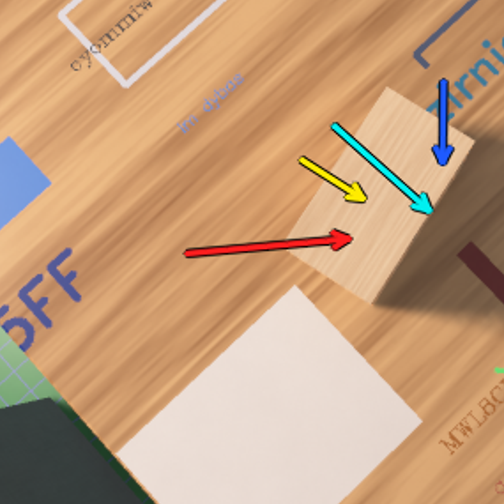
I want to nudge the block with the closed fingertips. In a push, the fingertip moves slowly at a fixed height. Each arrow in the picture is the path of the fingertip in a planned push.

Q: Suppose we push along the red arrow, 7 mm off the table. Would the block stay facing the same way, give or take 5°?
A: No
